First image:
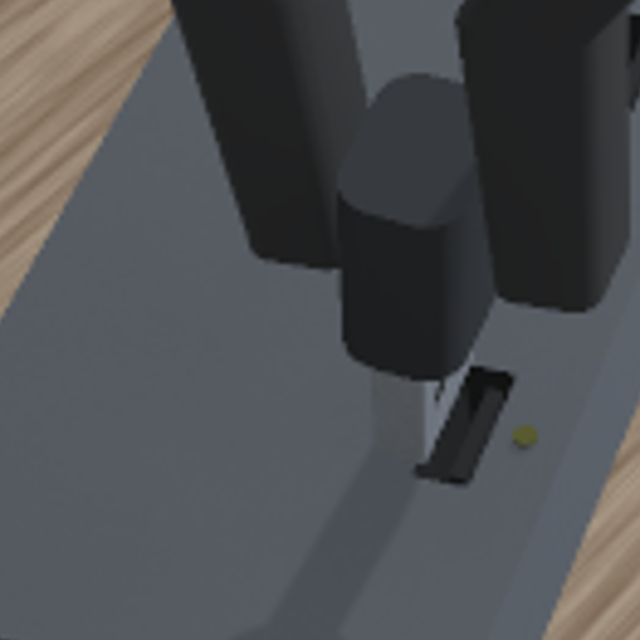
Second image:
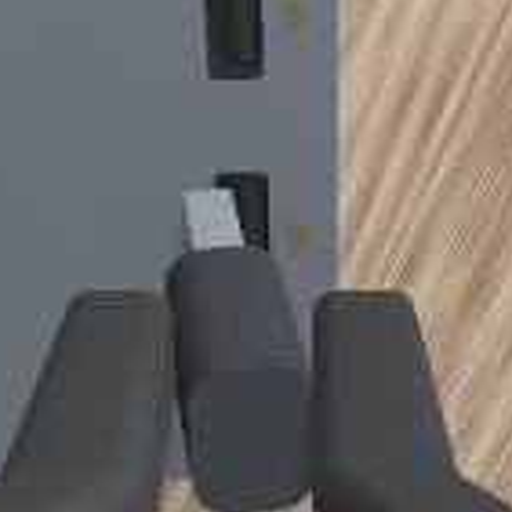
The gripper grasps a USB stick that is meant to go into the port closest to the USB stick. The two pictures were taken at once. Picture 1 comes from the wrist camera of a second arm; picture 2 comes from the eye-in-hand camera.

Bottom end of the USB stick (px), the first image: (424, 404)
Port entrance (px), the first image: (465, 424)
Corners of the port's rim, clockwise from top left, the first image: (462, 362), (517, 374), (468, 488), (411, 475)
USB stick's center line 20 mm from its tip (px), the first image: (423, 243)
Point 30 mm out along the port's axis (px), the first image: (422, 171)
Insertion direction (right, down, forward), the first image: [0.03, 0.58, 0.81]
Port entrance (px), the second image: (243, 231)
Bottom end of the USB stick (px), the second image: (209, 246)
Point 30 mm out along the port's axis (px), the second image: (249, 425)
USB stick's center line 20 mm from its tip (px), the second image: (236, 367)
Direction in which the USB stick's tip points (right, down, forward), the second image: [-0.22, -0.63, 0.75]
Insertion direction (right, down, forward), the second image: [-0.11, -0.65, 0.76]
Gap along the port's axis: 2.0 mm
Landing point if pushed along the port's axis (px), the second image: (209, 235)
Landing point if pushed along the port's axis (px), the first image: (426, 419)
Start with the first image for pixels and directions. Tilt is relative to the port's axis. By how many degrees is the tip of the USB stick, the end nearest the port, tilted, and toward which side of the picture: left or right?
6° to the left
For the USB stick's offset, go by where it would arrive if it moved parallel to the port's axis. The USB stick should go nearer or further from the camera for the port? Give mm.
Nearer, 1.2 mm.
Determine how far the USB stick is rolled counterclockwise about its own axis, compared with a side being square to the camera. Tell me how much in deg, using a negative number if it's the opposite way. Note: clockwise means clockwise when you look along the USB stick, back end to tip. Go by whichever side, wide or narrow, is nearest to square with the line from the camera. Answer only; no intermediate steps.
-20
